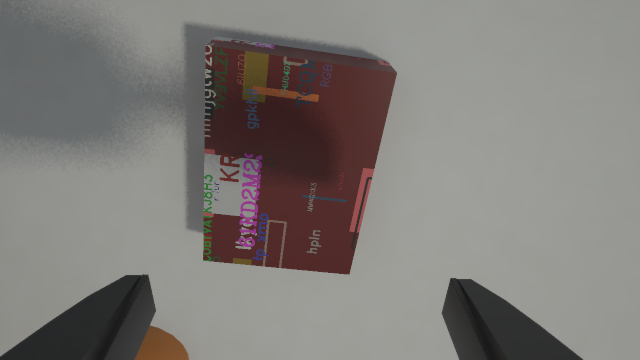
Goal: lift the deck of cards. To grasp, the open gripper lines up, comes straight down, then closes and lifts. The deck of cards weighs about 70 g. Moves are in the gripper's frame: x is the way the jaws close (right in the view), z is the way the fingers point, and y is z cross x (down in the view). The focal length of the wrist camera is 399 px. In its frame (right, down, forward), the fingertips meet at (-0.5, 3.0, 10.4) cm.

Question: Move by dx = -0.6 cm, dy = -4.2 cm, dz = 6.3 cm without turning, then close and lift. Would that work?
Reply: Yes
